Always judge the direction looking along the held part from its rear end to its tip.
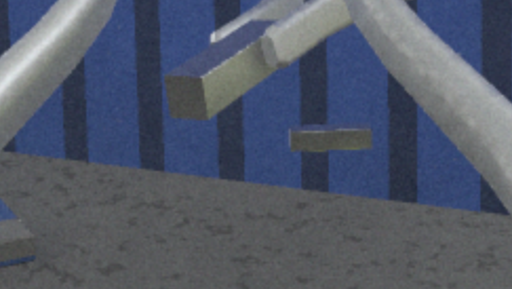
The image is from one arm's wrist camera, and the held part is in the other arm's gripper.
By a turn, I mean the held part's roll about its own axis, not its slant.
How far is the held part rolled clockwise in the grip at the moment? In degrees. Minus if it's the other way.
-7
